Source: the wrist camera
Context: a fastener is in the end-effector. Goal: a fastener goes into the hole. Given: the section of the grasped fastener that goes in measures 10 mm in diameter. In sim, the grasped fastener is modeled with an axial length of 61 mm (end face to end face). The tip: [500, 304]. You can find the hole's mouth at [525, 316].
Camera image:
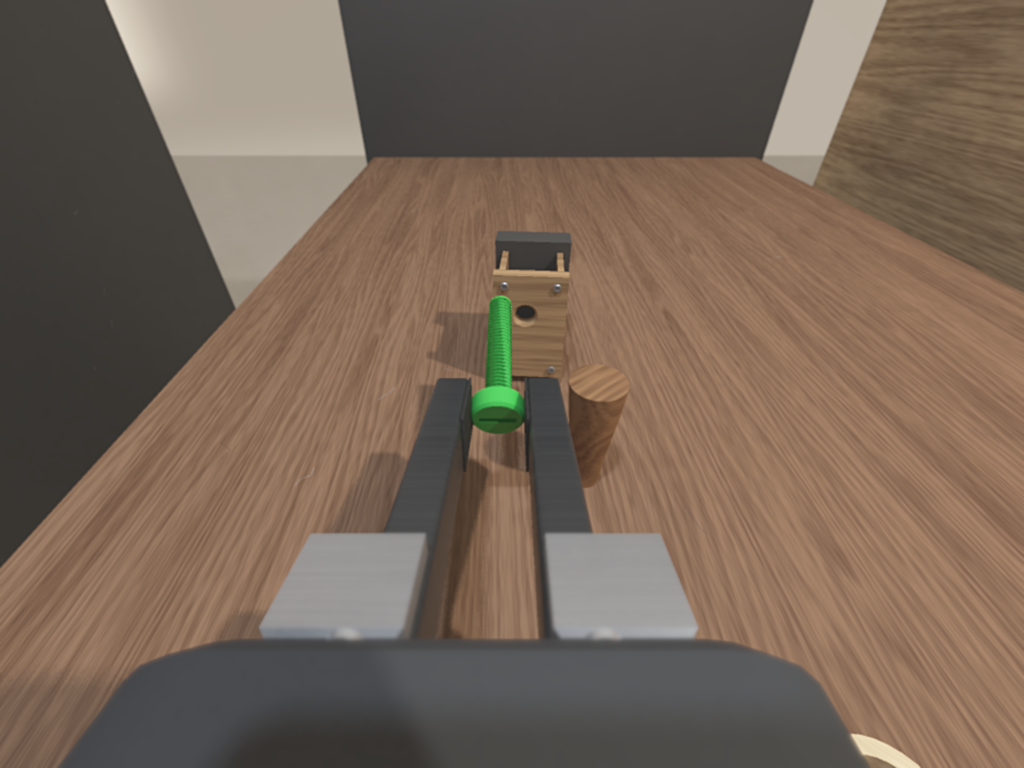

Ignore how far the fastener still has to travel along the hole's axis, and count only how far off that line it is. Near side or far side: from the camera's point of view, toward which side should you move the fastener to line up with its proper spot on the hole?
Far side
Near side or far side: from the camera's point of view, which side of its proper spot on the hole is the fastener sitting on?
Near side
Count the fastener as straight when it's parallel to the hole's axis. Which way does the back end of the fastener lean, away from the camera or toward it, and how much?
Away from the camera, 11.4 degrees.
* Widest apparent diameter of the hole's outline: 21 px
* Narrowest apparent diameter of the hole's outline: 18 px
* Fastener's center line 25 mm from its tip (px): [499, 345]
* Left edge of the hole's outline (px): [514, 314]
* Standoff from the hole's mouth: 25.3 mm
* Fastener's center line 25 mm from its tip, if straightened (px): [495, 335]
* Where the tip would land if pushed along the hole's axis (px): [504, 278]
